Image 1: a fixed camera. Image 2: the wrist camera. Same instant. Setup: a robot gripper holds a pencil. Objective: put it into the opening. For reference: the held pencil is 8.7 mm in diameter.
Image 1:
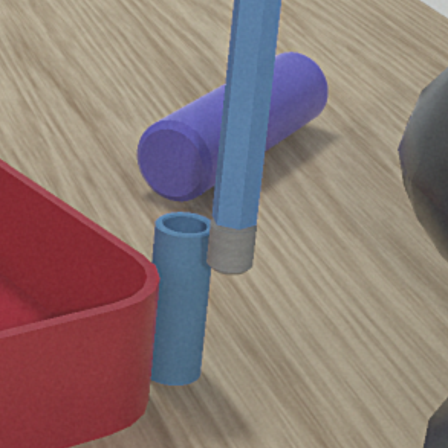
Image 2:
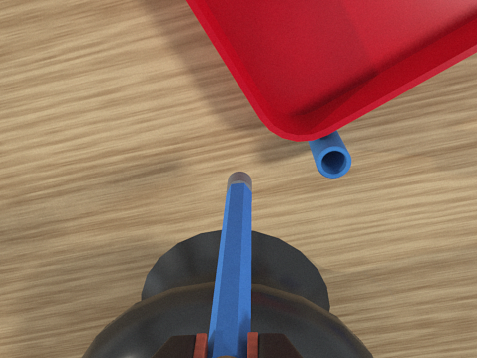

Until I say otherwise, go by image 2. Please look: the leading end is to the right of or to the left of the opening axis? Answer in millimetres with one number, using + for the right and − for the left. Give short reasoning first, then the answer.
Leading end at (239,181), opening at (333,163)
Gap along the axis ≈ 6.4 mm
Pushed straight in, it lands at (240,174)
Its miss has a component of 94.2 px to the left
Scale that way ≈ 2.74 px/mm
Offset = 94.2 / 2.74 = 34.4 mm
Answer: -34.4
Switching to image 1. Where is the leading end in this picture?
(229,267)
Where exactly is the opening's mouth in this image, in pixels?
(185,223)
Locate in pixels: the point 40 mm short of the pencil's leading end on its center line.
(250,66)
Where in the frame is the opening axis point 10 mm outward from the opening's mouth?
(189,179)
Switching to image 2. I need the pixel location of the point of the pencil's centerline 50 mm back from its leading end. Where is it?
(234,261)
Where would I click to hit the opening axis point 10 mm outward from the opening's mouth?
(338,174)
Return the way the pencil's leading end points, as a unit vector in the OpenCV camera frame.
[0.03, -0.40, 0.91]
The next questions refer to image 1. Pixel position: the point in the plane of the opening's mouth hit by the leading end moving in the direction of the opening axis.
(225,297)
